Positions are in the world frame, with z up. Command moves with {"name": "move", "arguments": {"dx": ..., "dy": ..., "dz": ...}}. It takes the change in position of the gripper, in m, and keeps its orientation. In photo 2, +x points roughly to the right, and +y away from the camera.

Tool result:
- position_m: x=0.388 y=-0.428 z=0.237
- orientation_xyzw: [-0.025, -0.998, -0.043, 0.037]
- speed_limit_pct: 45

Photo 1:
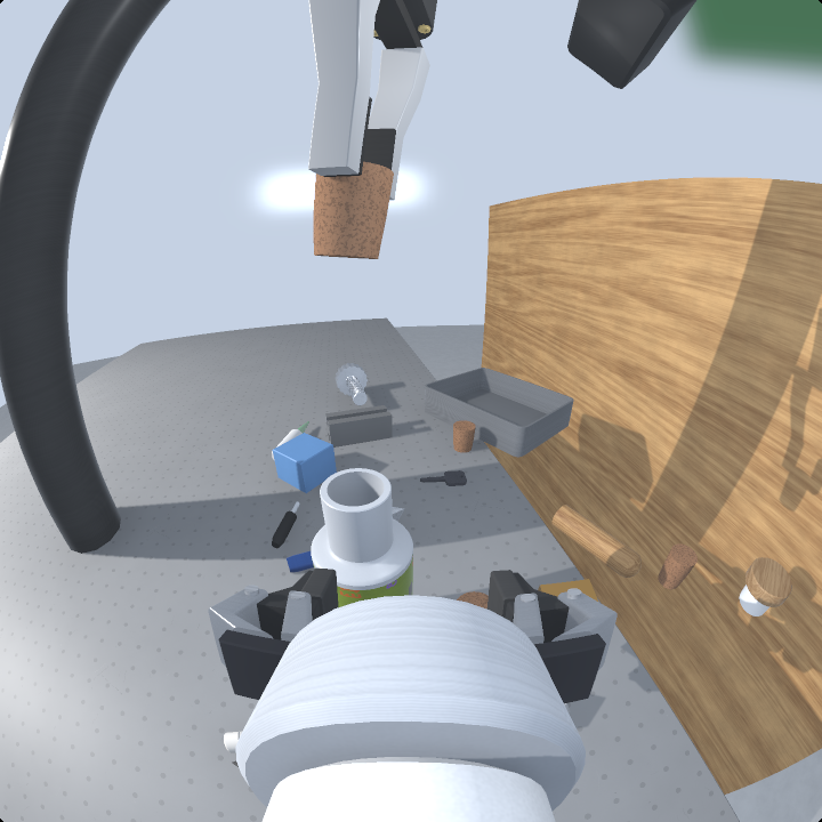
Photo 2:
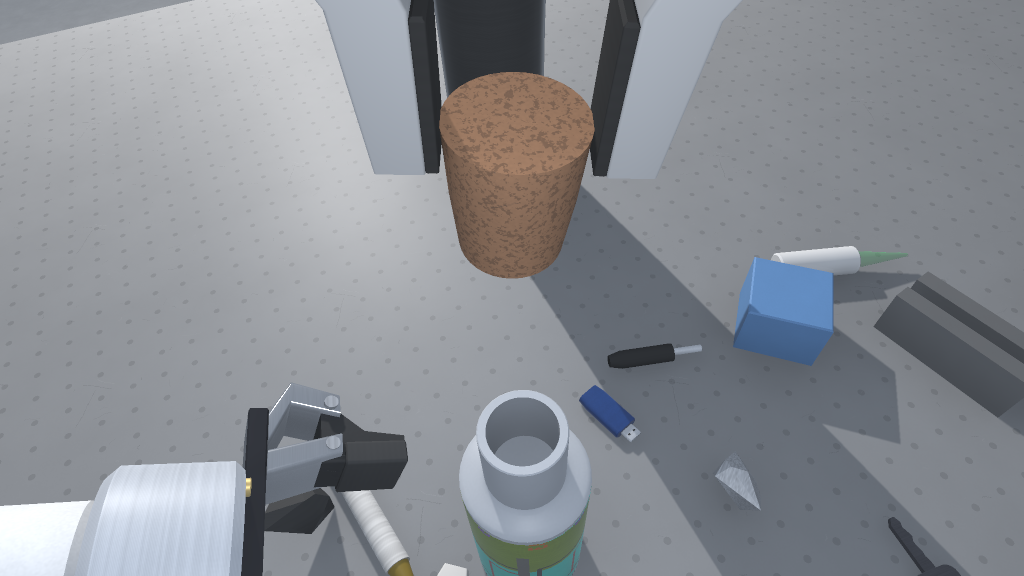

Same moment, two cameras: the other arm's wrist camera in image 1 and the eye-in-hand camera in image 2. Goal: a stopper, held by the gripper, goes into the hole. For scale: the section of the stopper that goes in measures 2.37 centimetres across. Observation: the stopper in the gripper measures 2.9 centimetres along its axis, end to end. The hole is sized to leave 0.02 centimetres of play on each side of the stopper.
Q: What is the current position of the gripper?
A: x=0.388 y=-0.428 z=0.237
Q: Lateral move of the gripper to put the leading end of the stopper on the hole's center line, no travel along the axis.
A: {"name": "move", "arguments": {"dx": 0.000, "dy": 0.002, "dz": 0.000}}
